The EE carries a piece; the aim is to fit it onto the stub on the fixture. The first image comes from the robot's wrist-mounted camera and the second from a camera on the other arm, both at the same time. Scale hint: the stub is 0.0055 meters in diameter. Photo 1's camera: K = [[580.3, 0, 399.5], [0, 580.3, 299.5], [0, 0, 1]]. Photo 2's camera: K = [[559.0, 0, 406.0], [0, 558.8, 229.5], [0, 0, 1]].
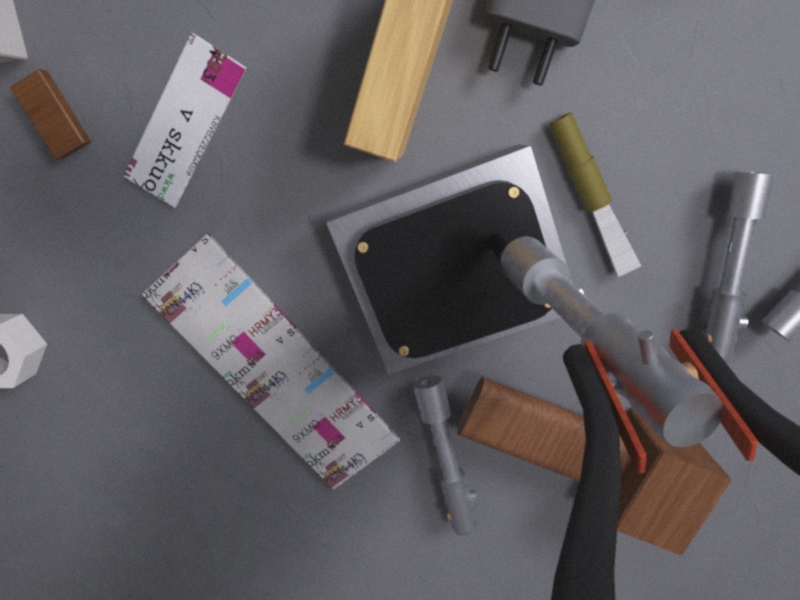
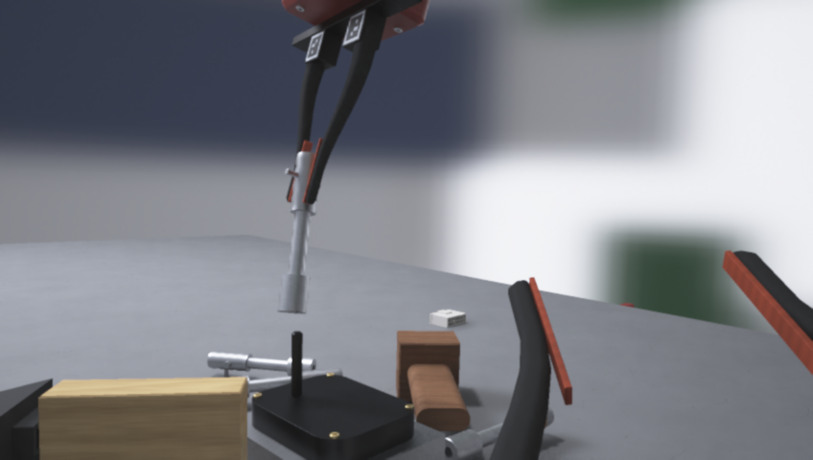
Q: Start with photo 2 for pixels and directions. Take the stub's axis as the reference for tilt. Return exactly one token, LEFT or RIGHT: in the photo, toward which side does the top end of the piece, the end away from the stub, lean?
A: RIGHT

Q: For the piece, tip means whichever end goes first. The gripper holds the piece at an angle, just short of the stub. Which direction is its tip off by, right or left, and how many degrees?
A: Left, 6 degrees

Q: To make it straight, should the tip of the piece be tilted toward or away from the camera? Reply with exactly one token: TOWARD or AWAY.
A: AWAY

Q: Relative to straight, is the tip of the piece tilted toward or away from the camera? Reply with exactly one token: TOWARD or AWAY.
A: TOWARD

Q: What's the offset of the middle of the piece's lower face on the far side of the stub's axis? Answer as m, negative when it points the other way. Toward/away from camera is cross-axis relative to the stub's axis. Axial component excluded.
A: +0.0029

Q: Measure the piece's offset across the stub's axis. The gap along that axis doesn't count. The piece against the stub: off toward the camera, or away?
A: away
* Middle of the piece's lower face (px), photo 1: (522, 258)
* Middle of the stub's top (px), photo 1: (506, 257)
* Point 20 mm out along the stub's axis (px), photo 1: (515, 272)
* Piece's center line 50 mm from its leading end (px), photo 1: (604, 336)
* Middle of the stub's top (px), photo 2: (297, 332)
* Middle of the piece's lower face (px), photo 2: (291, 312)
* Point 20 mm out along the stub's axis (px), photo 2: (297, 291)
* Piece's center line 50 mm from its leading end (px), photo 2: (302, 214)
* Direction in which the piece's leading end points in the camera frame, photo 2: [-0.07, 0.97, -0.22]
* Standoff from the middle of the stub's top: 0.0091 m
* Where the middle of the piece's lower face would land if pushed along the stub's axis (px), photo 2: (291, 330)
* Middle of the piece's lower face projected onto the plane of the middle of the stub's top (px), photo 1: (517, 252)

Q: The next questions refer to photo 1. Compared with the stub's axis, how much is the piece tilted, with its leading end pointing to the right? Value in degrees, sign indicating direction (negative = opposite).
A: -14
